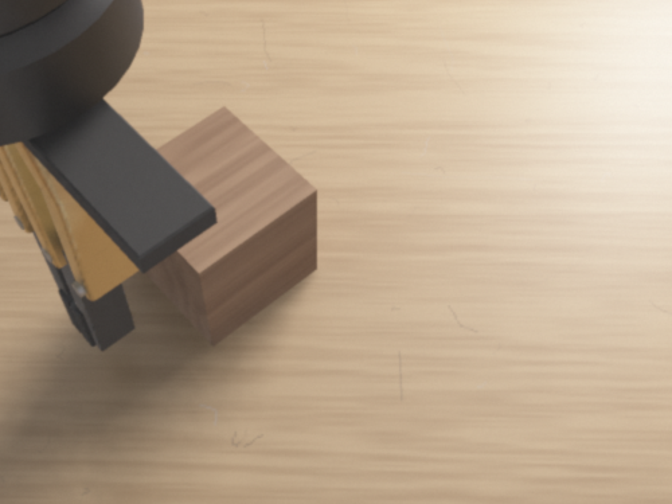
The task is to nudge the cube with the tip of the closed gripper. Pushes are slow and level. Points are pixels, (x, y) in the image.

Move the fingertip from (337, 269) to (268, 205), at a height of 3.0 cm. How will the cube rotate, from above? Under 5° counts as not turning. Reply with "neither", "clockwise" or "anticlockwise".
anticlockwise
